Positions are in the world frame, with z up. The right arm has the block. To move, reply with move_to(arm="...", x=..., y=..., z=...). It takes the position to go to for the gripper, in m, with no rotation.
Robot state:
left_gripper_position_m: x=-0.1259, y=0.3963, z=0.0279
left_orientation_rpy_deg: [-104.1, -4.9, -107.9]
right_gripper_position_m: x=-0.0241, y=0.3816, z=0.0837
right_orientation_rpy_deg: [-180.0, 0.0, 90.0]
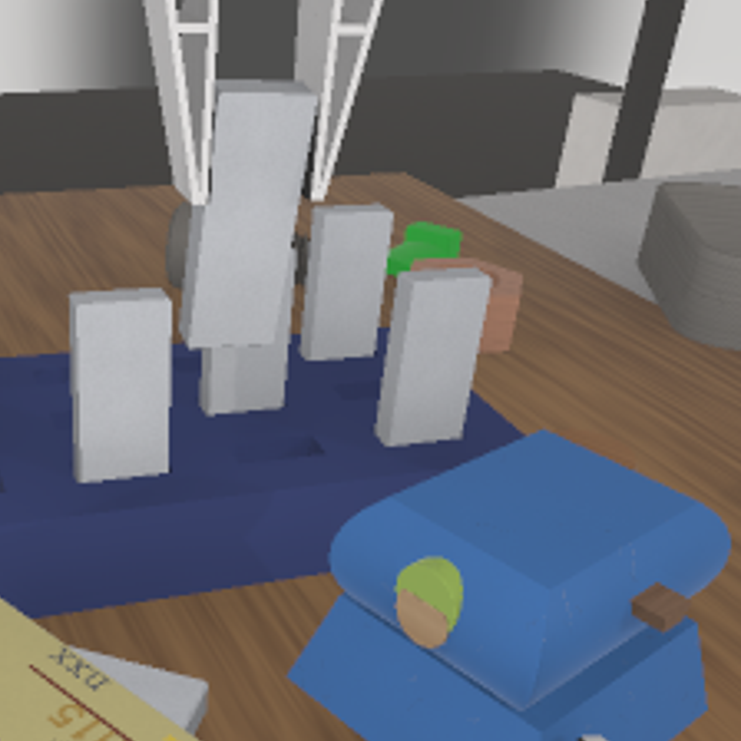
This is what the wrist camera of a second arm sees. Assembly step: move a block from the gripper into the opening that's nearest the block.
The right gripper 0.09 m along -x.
move_to(arm="right", x=-0.1141, y=0.3816, z=0.0837)

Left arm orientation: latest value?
[-104.1, -4.9, -107.9]
